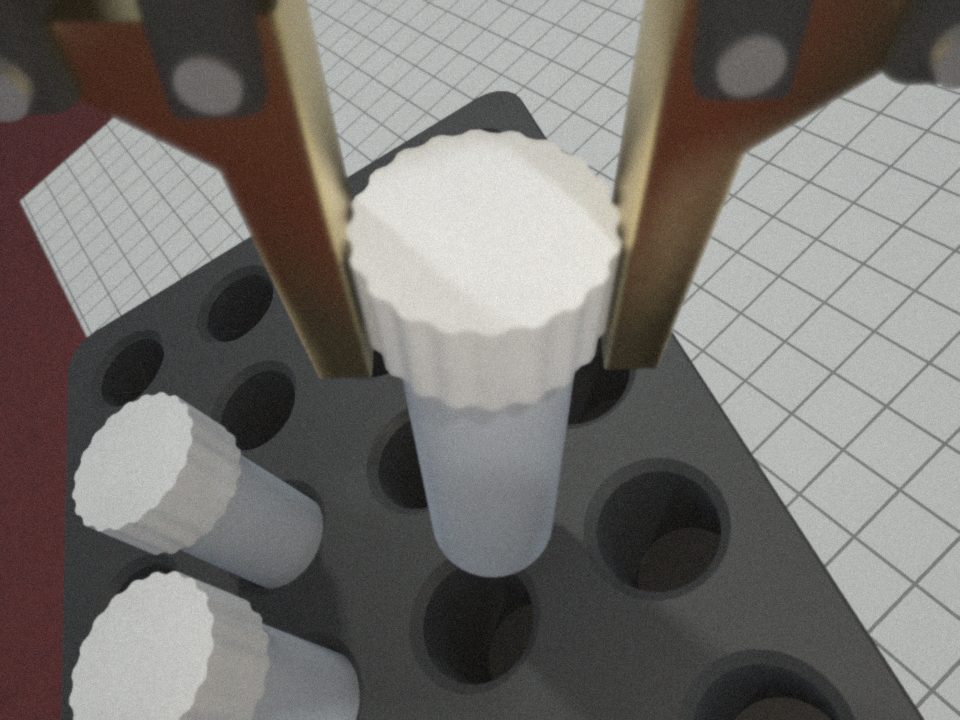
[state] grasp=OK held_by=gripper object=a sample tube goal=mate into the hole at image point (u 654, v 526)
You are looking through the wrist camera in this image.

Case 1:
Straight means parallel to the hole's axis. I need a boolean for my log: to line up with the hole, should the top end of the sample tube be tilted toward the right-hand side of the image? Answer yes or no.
no
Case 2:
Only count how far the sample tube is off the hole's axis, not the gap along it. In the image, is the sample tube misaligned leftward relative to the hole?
Yes
